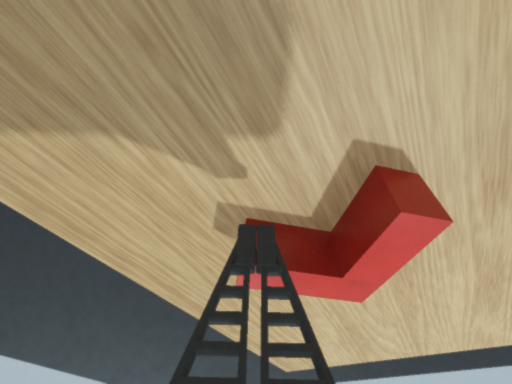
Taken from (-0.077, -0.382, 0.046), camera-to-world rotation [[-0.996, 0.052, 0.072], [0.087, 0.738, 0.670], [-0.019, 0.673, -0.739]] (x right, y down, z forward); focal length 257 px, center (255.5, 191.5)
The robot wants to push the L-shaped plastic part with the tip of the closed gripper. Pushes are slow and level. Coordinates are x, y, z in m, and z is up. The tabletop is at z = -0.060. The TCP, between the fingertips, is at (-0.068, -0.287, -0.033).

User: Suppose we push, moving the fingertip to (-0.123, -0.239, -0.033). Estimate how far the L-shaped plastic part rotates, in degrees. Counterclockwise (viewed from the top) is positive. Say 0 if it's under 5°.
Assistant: 0

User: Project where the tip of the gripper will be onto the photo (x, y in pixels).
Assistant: (357, 278)

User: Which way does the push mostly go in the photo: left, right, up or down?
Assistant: right

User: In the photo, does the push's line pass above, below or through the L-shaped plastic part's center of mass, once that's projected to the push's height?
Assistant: Through it

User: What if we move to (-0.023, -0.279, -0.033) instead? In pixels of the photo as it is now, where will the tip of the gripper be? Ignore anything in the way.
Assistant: (170, 243)

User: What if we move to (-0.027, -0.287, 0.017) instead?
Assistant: (135, 346)

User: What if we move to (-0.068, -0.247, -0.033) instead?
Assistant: (262, 273)

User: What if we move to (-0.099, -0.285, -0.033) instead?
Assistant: (322, 229)

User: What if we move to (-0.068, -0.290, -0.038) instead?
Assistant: (256, 216)
